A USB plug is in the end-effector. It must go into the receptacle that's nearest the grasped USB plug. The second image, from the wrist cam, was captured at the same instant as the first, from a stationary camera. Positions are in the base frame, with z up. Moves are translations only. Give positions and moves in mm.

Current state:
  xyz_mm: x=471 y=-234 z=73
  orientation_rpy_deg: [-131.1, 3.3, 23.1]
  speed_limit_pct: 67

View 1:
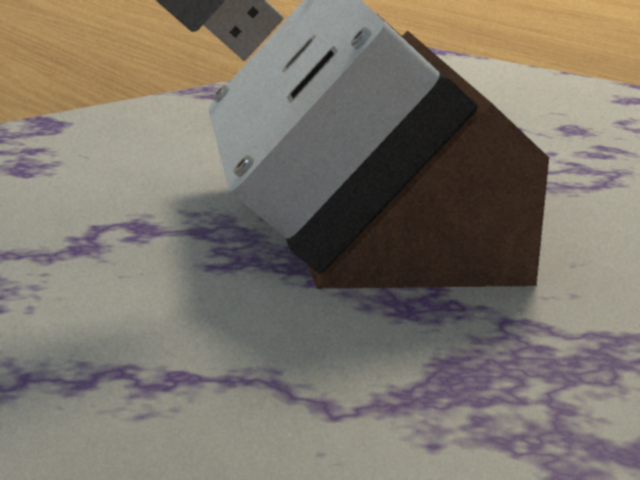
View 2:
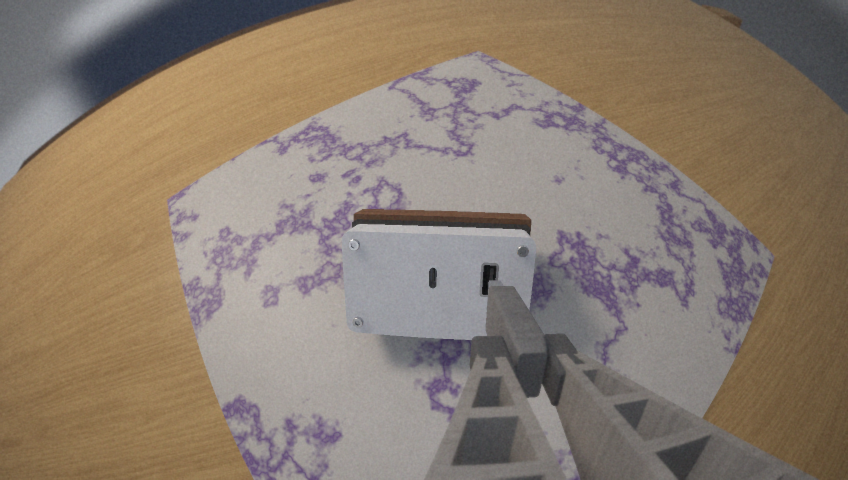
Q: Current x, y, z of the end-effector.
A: x=471 y=-234 z=73
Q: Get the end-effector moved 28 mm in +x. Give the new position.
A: x=499 y=-234 z=73
